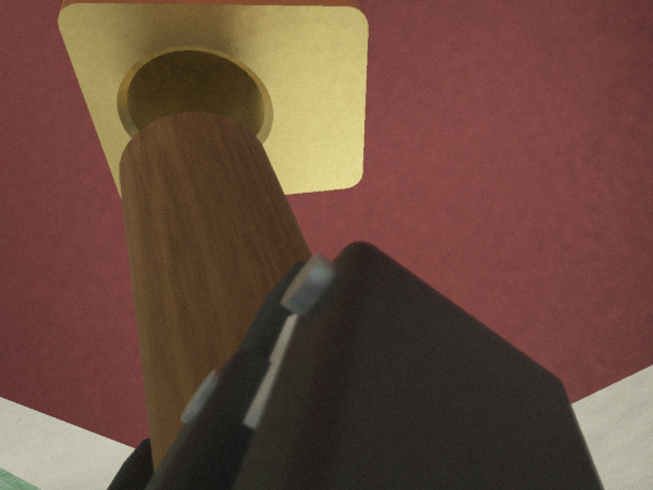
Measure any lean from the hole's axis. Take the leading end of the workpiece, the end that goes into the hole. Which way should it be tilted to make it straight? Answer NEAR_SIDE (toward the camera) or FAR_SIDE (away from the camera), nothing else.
NEAR_SIDE

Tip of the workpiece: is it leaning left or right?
Left.

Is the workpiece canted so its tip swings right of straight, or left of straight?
Left

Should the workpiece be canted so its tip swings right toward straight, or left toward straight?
Right

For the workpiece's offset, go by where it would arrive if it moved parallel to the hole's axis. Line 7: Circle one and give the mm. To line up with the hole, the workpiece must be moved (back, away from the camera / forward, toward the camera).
Forward, toward the camera, 2 mm

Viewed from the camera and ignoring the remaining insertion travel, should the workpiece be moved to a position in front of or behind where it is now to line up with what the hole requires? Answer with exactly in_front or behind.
in_front

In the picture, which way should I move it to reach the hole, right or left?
right

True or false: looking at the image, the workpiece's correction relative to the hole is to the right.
True

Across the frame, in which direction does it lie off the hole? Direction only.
left
